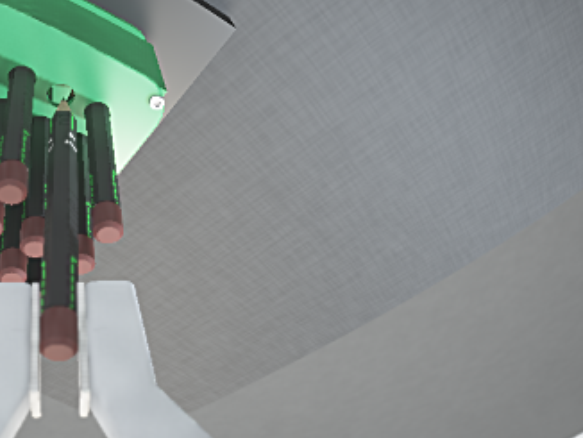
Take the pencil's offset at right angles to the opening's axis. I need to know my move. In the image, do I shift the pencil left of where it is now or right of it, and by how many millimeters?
Left of it, 0.9 mm
